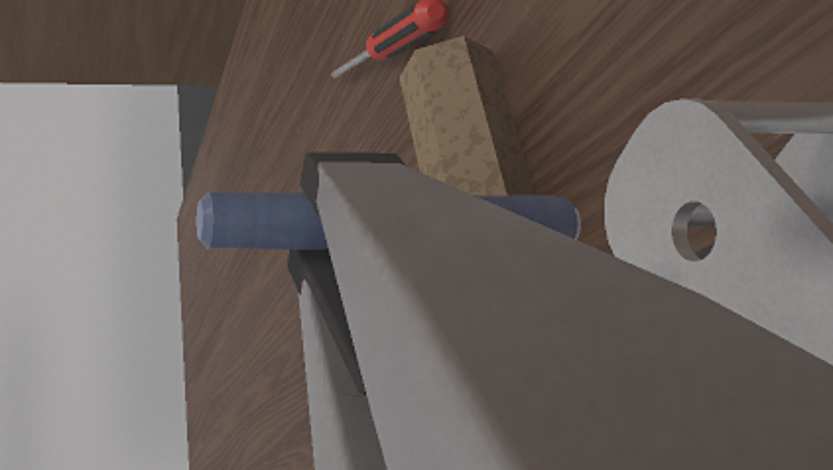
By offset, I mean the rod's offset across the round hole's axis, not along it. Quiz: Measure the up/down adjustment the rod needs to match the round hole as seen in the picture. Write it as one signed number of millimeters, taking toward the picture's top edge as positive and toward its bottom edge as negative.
-0.8 mm

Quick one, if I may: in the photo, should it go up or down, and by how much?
Down, 0.8 mm

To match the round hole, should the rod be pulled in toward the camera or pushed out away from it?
Pulled in

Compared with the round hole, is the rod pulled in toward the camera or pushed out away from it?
Pushed out
